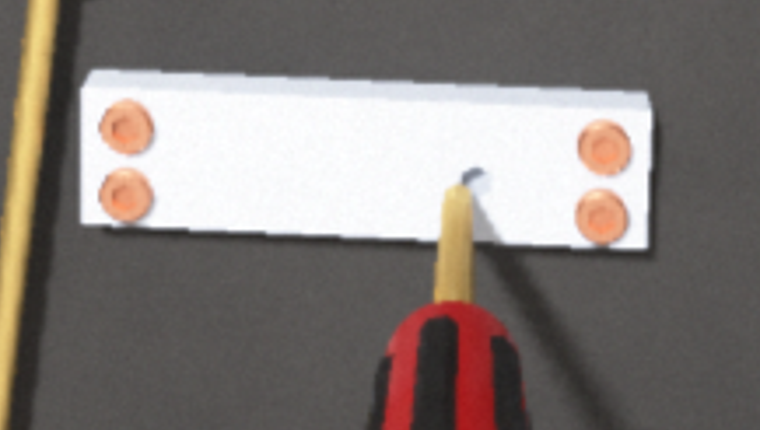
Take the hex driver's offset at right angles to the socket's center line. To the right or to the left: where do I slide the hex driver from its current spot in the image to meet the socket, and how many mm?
To the right, 2.3 mm

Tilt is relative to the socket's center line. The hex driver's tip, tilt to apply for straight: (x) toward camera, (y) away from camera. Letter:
x

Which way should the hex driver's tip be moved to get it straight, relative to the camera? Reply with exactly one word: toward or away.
toward

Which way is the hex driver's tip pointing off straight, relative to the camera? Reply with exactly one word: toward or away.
away
